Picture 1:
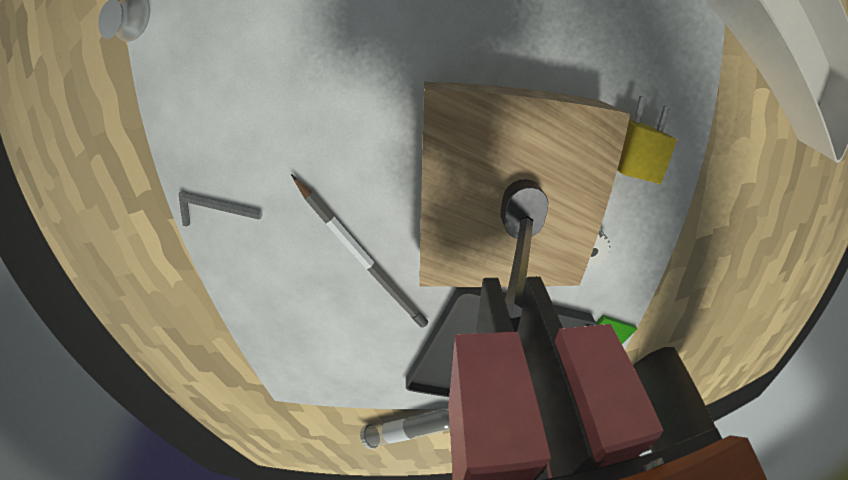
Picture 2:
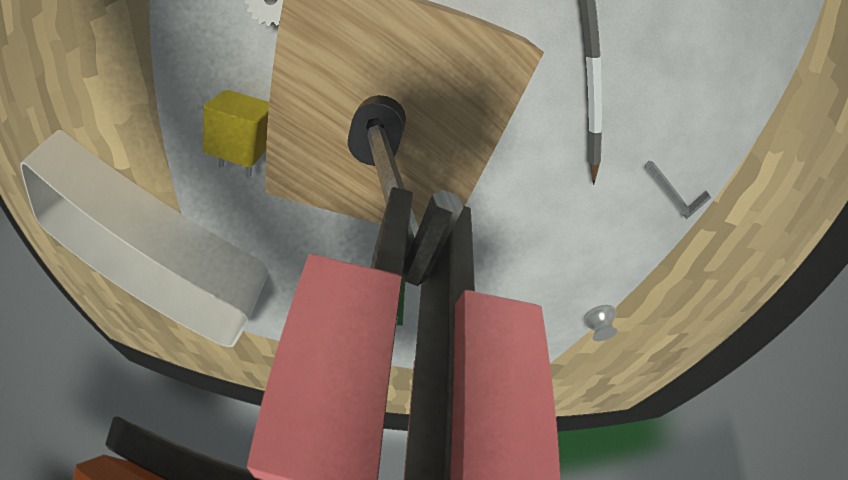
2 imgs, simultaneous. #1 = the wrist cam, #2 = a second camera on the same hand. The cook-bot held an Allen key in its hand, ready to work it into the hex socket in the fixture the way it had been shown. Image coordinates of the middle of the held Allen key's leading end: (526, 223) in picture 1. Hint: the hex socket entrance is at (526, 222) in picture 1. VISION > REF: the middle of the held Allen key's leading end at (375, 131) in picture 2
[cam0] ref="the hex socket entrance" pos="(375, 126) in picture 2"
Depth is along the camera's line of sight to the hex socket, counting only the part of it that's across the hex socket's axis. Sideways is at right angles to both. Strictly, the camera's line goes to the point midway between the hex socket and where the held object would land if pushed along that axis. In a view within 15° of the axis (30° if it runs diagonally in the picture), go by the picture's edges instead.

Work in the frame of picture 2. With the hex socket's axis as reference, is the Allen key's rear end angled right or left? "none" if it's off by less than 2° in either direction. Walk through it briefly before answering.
Leading end at (375, 131)
50 mm back along its center line: (405, 229)
If it were straight, that would be at (343, 219)
The difference has a component of 63.1 px right
At about 3.83 px/mm, that's 63.1 / 3.83 = 16.5 mm
Its rear end leans asin(16.5 / 50) = 19° that way, so its leading end points left
Answer: right
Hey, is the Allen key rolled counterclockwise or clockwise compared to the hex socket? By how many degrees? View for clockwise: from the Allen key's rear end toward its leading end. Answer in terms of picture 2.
counterclockwise, 2°
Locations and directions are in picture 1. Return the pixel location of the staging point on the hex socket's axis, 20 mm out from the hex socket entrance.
(538, 247)
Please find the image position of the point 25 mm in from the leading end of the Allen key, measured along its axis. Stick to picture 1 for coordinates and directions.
(522, 253)
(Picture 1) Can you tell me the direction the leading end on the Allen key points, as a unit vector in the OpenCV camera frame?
[0.33, -0.51, 0.80]
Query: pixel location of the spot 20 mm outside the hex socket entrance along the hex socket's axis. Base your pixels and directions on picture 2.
(364, 151)
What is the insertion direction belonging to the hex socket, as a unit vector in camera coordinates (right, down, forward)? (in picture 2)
[0.05, -0.70, 0.71]
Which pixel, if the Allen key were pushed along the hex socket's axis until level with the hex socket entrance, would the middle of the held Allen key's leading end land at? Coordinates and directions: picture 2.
(376, 129)
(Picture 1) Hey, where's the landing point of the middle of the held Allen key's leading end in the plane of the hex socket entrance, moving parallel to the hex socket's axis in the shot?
(525, 221)
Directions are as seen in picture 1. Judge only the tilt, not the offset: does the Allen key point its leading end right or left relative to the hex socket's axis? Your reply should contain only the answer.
right
